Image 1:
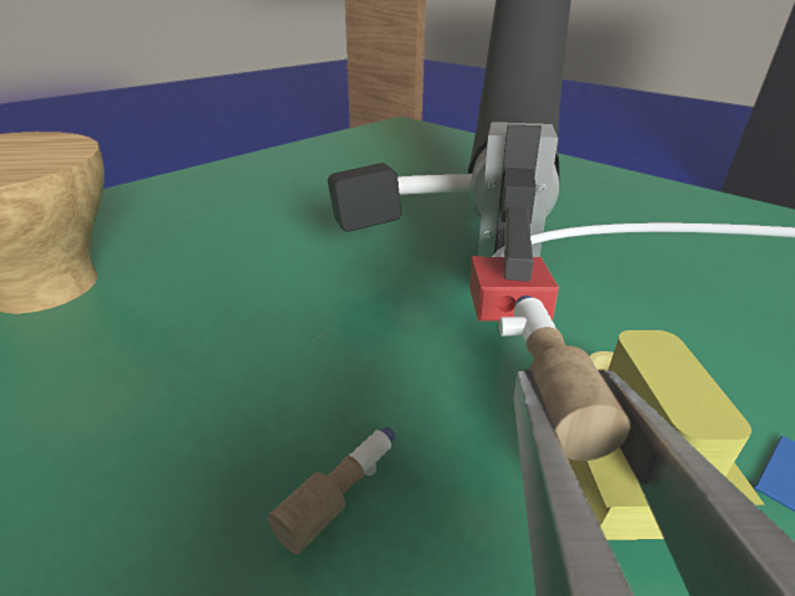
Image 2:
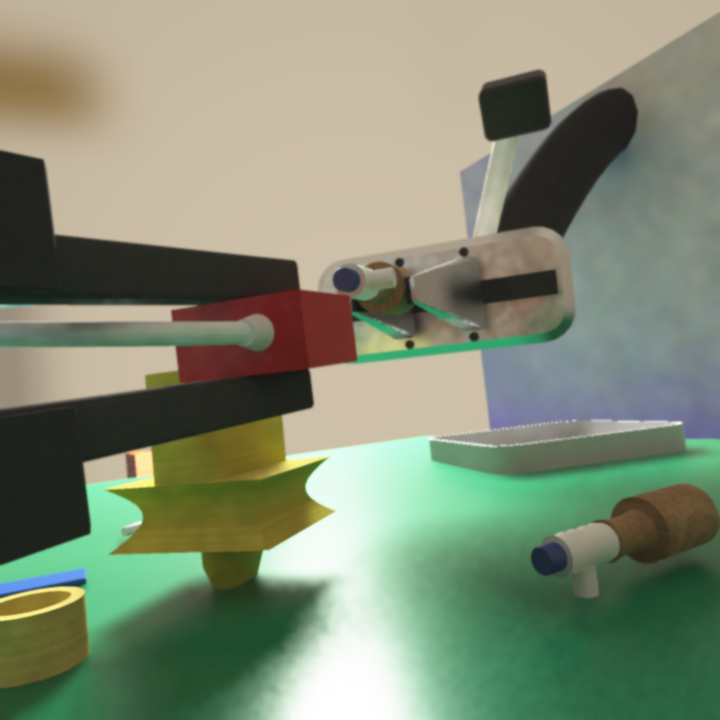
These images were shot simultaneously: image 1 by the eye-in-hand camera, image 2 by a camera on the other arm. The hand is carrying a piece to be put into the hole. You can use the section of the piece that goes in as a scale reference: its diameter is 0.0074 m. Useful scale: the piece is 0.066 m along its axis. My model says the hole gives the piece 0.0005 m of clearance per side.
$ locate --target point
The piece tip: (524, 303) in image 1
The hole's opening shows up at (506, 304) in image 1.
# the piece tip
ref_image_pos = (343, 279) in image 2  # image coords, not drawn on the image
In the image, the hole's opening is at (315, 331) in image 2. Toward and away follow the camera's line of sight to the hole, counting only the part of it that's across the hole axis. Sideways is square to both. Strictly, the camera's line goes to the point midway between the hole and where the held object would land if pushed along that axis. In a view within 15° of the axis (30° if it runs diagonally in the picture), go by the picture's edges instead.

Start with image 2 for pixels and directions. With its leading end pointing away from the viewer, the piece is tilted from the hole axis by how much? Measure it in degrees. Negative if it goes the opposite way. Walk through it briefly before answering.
Leading end at (343, 279)
50 mm back along its center line: (385, 289)
If it were straight, that would be at (390, 288)
The difference has a component of 4.6 px away from the viewer
At about 2.51 px/mm, that's 4.6 / 2.51 = 1.8 mm
Its back end leans asin(1.8 / 50) = 2° that way, so its leading end points toward the viewer
Answer: -2

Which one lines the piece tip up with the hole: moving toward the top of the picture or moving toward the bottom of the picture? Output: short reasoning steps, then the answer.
Leading end at (343, 279), hole at (315, 331)
Gap along the axis ≈ 26.8 mm
Pushed straight in, it lands at (307, 272)
Its miss has a component of 58.0 px toward the top of the picture
Scale that way ≈ 3.74 px/mm
Offset = 58.0 / 3.74 = 15.5 mm
Answer: Down

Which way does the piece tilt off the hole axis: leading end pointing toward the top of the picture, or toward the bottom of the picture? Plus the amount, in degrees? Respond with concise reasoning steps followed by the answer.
Leading end at (343, 279)
50 mm back along its center line: (385, 289)
If it were straight, that would be at (390, 288)
The difference has a component of 1.3 px toward the bottom of the picture
At about 2.64 px/mm, that's 1.3 / 2.64 = 0.5 mm
Its back end leans asin(0.5 / 50) = 1° that way, so its leading end points toward the top of the picture
Answer: Up, 1 deg

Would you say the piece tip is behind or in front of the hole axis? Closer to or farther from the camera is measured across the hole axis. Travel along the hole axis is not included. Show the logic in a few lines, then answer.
Image 2: leading end at (343, 279), hole at (315, 331)
Image 1: leading end at (524, 303), hole at (506, 304)
Let g be the gap along the axis, d the offset away from image 2's camera, and s the offset downward in image 2
s ≈ -15.5 mm
In image 2 it looks 9.0 mm out along the axis: 0.4 g - 0.91 d - 0.1 s = 9.0
In image 1 it looks 1.9 mm out along the axis: 0.53 g + 0.16 d + 0.83 s = 1.9
Solving: g = 26.8 mm, d = 3.6 mm
Answer: Behind
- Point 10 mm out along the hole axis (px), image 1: (510, 316)
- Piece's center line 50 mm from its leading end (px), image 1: (570, 392)
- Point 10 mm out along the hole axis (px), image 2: (329, 331)
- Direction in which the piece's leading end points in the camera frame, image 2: [-0.30, 0.05, -0.95]
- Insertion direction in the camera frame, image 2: [-0.34, 0.05, -0.94]
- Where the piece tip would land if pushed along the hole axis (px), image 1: (510, 271)

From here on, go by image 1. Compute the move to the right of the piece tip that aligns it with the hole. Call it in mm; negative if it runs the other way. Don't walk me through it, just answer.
-6.8

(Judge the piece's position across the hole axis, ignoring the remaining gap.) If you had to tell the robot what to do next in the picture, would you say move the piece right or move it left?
I'd say move it left.

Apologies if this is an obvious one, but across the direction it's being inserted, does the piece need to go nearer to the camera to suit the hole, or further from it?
further

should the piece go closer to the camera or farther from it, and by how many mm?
farther from the camera, 14.3 mm
